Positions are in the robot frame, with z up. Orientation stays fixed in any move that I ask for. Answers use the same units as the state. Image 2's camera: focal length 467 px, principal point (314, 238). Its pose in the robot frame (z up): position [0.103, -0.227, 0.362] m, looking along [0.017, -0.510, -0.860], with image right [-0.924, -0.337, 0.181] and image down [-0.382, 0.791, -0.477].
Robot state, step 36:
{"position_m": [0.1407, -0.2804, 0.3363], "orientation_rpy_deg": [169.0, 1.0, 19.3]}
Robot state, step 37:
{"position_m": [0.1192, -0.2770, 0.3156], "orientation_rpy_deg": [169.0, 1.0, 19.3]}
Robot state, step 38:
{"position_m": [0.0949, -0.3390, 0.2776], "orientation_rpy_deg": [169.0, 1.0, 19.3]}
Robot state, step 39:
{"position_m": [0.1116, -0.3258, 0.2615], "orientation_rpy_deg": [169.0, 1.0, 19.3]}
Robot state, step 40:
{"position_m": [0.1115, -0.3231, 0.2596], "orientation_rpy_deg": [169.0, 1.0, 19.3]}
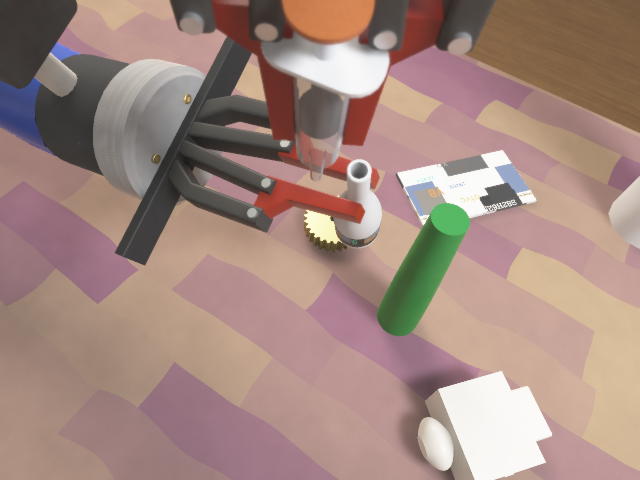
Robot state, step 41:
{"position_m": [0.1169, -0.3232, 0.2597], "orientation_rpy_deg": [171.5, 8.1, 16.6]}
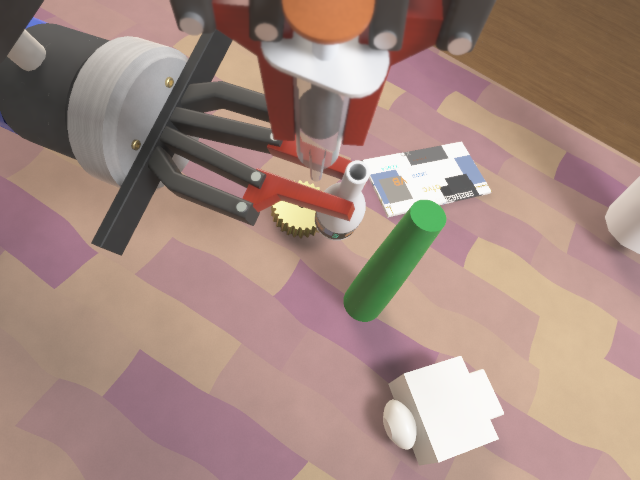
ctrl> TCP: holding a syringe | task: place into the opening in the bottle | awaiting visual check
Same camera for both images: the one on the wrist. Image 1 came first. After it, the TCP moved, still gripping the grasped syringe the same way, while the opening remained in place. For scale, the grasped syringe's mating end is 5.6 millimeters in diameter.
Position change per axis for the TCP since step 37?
[-0.0023, -0.0462, -0.0559]
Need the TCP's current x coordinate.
0.1169 m
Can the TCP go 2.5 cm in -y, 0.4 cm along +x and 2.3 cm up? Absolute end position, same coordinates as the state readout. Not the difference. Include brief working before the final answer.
Now at [0.1169, -0.3232, 0.2597]
Move by [0.0040, -0.0250, 0.0230]
x: 0.1169 + 0.0040 = 0.1209
y: -0.3232 - 0.0250 = -0.3482
z: 0.2597 + 0.0230 = 0.2827
=> [0.1209, -0.3482, 0.2827]
